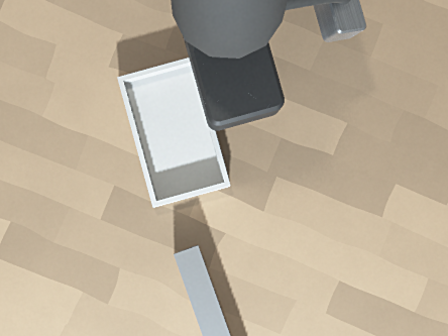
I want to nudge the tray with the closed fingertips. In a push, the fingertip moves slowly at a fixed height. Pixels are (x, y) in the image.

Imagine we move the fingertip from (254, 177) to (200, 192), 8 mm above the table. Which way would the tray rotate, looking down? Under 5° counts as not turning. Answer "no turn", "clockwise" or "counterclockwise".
clockwise
